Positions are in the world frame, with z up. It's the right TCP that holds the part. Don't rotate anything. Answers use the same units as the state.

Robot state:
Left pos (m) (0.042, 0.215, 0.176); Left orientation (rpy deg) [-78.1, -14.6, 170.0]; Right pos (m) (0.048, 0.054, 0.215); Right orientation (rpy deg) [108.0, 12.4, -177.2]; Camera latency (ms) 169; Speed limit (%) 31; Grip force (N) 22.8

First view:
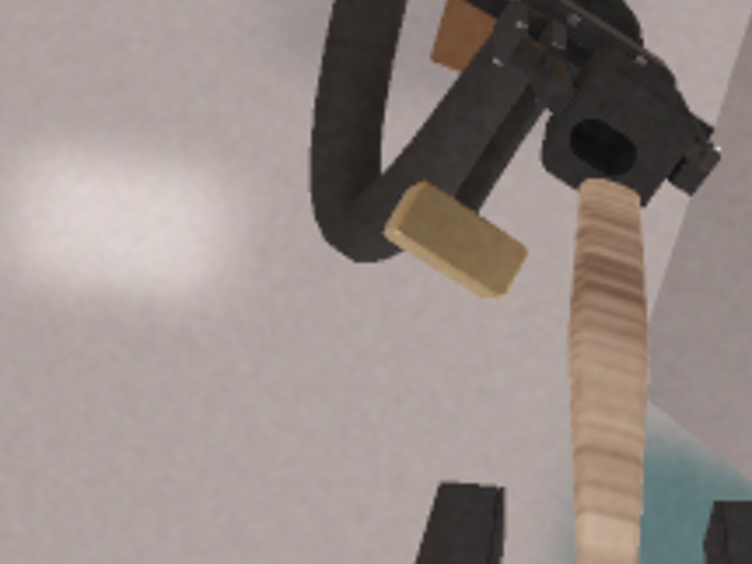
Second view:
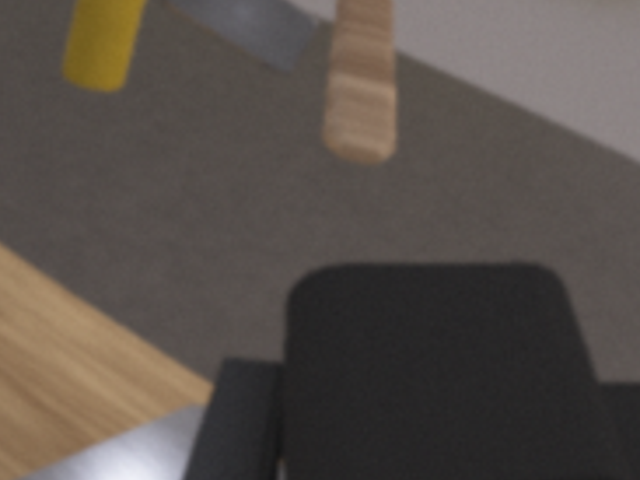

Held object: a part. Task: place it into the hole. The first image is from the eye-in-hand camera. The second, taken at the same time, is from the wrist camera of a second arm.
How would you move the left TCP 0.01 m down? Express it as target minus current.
(0.000, 0.000, -0.010)
